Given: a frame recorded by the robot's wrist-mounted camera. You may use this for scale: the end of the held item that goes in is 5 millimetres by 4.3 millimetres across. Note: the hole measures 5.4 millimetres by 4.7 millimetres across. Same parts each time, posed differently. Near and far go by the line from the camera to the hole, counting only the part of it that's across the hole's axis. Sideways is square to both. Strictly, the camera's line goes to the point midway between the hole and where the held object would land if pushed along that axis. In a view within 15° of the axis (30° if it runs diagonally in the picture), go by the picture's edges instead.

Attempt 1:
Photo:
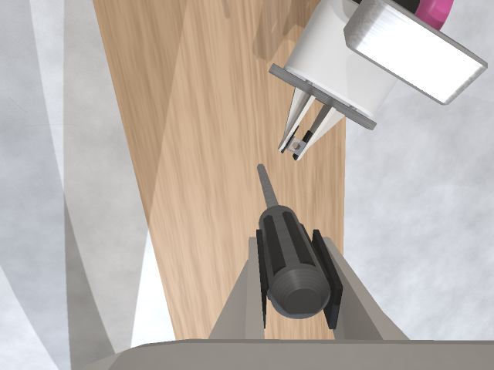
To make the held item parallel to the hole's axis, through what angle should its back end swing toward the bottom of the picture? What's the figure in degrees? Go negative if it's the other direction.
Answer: -2.5
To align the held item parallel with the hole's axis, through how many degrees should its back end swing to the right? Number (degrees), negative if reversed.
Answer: -1.7
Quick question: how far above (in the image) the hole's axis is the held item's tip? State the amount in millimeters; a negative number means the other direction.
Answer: -9.6
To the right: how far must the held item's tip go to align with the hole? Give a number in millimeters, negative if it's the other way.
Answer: 27.6
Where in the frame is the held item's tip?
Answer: [260, 167]
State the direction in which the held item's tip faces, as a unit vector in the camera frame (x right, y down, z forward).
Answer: [-0.02, -0.29, 0.96]

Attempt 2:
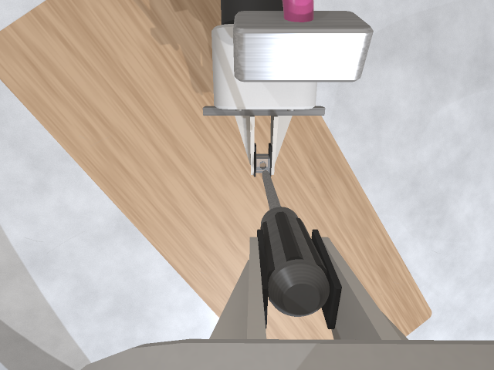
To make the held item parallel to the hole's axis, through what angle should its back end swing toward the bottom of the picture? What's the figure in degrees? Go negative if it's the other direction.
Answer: 0.0
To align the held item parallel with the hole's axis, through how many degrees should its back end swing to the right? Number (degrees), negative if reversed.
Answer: 0.0
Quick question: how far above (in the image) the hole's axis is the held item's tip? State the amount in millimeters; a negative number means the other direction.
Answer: 0.0
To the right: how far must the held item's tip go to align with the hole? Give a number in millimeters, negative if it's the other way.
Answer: 0.0
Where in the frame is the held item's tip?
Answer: [265, 173]
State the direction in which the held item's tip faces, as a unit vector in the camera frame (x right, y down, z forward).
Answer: [0.01, -0.25, 0.97]

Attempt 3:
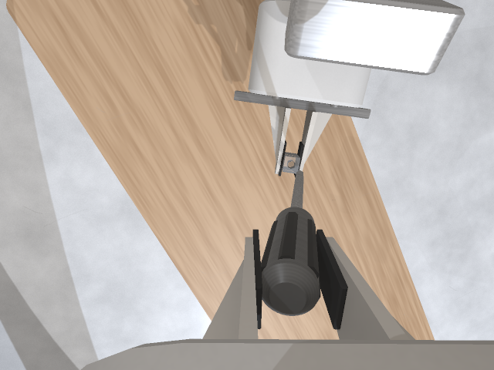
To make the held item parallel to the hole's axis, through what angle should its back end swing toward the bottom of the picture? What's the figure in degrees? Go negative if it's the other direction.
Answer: -1.4
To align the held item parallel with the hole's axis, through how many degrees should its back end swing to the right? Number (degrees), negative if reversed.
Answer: 8.1
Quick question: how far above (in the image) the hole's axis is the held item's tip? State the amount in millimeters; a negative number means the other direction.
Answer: -4.7
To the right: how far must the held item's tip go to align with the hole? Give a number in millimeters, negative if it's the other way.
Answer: -5.0
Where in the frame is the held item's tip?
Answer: [299, 173]
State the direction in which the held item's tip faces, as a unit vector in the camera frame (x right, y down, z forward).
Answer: [0.21, -0.25, 0.95]

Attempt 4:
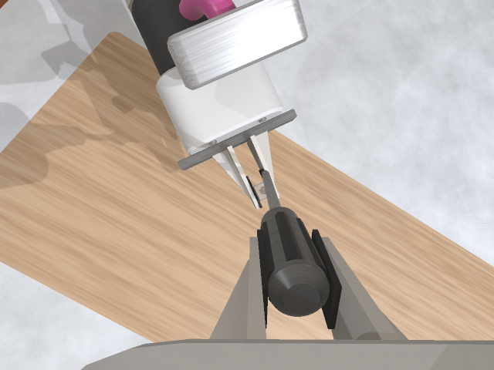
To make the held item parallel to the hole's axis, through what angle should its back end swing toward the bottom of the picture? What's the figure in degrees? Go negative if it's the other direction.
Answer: -19.6
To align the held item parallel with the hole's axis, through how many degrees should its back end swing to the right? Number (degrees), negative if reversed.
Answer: 2.7
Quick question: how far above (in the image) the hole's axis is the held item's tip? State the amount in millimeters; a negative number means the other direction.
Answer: 10.6
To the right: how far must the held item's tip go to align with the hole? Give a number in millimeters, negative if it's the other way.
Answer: -0.7
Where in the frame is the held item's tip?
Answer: [265, 173]
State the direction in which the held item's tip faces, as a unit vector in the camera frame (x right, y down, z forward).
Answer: [0.01, -0.25, 0.97]

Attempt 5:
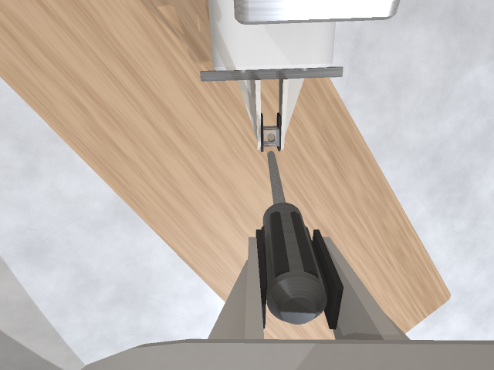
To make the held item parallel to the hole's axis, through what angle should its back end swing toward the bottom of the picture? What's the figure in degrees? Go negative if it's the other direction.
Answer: -4.2
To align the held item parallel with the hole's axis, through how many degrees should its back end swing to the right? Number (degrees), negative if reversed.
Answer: 1.0
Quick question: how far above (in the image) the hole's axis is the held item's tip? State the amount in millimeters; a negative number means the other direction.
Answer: -9.3
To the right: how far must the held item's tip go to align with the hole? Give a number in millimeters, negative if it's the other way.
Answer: 0.4
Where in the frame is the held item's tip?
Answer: [271, 154]
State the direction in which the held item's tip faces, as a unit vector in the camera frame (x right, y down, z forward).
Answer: [0.04, -0.37, 0.93]

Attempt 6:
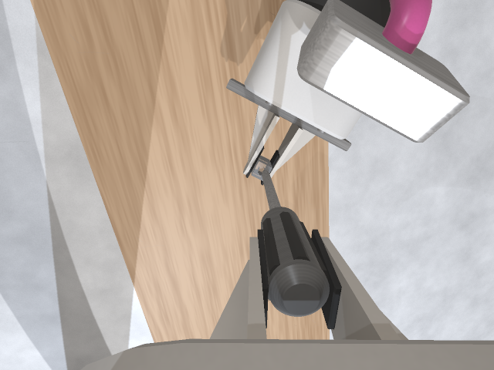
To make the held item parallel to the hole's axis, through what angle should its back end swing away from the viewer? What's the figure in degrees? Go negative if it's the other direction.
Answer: 3.5
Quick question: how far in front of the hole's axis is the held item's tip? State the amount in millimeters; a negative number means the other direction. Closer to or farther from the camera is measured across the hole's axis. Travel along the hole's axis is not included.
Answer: -1.7
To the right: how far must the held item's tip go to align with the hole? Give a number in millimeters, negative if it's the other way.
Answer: -2.0
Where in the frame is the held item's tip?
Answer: [265, 173]
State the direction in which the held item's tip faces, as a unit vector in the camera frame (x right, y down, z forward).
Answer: [0.01, -0.25, 0.97]

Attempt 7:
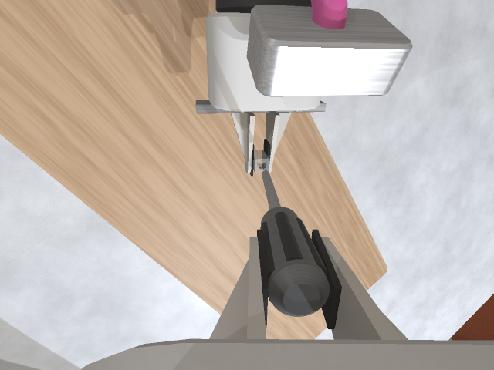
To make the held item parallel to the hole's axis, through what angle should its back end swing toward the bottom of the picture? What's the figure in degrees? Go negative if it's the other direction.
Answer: 8.4
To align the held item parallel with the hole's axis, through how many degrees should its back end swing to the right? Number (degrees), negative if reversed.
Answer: 10.0
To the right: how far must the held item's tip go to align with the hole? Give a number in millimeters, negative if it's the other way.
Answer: 1.4
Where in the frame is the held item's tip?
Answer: [265, 173]
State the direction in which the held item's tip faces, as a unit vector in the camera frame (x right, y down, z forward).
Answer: [0.01, -0.25, 0.97]

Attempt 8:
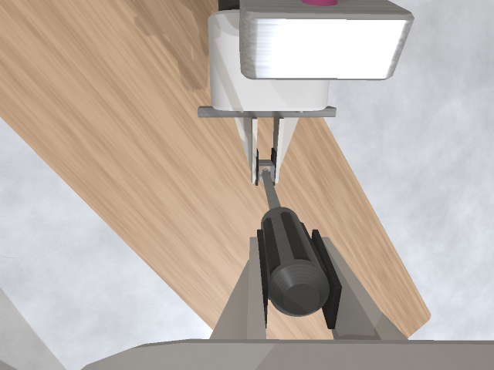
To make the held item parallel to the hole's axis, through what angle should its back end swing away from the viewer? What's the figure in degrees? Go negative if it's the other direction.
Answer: 2.0
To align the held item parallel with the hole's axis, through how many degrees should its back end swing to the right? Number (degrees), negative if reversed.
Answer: 2.0
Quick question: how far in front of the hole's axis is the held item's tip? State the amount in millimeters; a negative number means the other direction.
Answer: 0.8
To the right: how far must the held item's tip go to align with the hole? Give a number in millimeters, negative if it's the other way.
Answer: 0.7
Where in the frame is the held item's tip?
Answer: [265, 173]
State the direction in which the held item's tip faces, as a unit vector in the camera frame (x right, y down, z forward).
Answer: [0.01, -0.25, 0.97]
